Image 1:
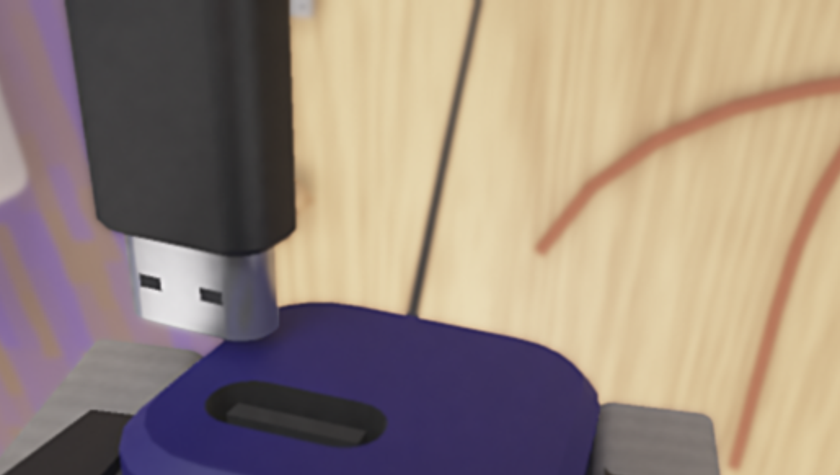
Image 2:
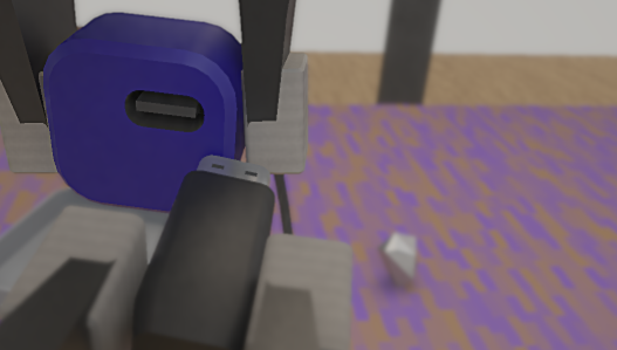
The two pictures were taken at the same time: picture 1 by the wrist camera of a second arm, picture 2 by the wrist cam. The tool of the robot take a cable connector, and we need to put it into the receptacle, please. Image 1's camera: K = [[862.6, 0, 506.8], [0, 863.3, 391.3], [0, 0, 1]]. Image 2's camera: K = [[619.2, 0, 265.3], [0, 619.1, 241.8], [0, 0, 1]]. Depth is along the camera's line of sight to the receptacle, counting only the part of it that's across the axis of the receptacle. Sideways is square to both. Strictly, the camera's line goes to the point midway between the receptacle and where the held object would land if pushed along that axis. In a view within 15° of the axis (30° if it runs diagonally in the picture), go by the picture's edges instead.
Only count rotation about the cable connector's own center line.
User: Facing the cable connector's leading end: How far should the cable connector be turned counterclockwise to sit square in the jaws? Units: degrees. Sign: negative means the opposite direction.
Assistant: -7
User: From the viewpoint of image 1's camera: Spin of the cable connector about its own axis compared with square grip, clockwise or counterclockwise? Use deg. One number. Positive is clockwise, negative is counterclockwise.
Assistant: +7
